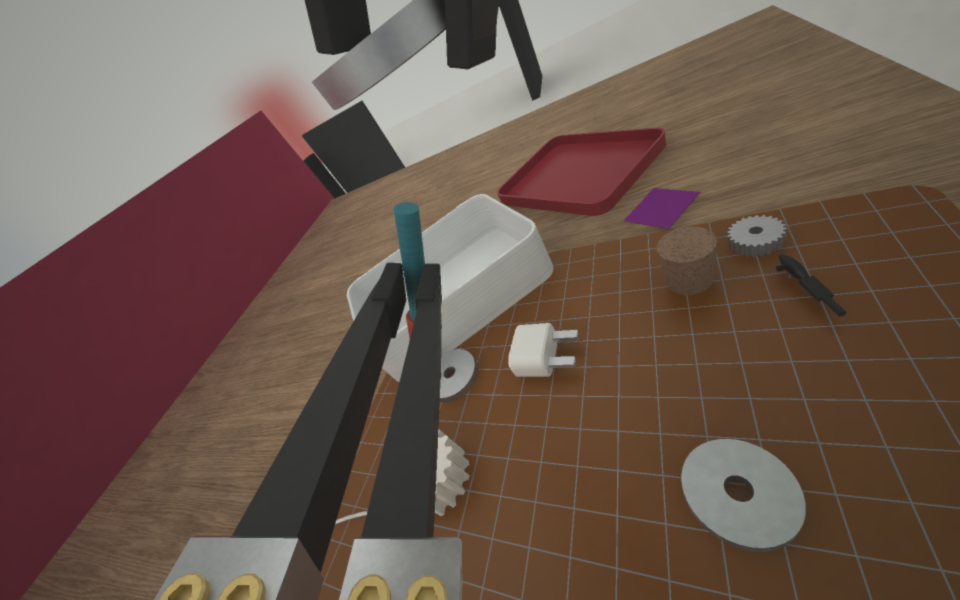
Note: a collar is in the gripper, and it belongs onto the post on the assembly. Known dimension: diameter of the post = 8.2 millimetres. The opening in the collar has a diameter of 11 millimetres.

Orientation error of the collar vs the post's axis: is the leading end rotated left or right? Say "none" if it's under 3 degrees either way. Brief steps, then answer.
Leading end at [399, 58]
10 mm back along its center line: [373, 16]
If it were straight, that would be at [393, 9]
The difference has a component of 21.0 px left
At about 4.15 px/mm, that's 21.0 / 4.15 = 5.1 mm
Its rear end leans asin(5.1 / 10) = 31° that way, so its leading end points right
Answer: right

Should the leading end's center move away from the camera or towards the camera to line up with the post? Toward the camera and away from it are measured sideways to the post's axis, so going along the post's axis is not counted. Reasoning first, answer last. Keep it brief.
Leading end at [399, 58], post at [406, 208]
Gap along the axis ≈ 39.8 mm
Pushed straight on, it lands at [415, 197]
Its miss has a component of 9.8 px away from the camera
Scale that way ≈ 1.44 px/mm
Offset = 9.8 / 1.44 = 6.8 mm
Answer: towards
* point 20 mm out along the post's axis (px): [397, 144]
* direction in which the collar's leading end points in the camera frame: [0.50, 0.62, 0.60]
